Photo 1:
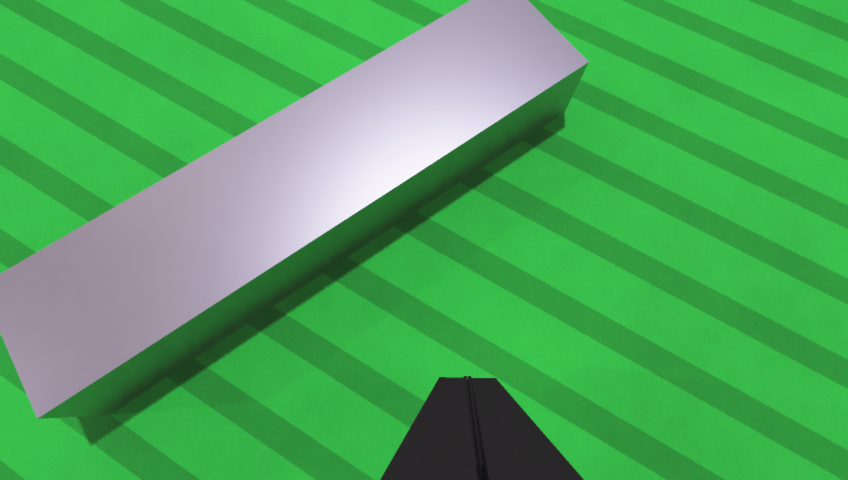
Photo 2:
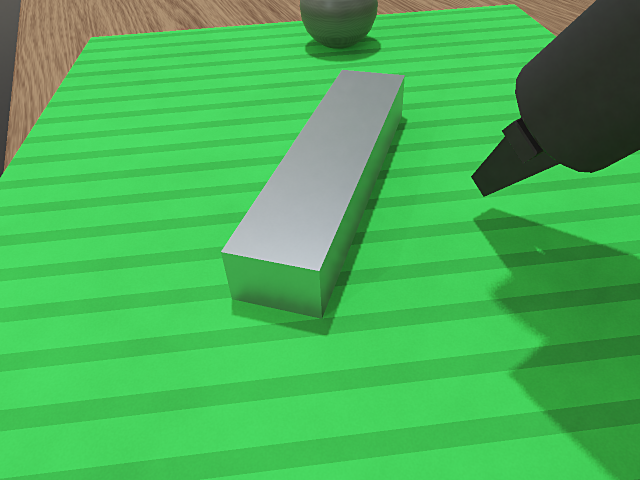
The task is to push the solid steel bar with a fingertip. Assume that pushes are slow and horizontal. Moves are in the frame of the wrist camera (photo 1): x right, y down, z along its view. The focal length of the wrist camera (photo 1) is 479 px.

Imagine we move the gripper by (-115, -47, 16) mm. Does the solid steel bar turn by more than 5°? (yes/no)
yes

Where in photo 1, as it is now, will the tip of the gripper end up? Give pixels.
(51, 206)
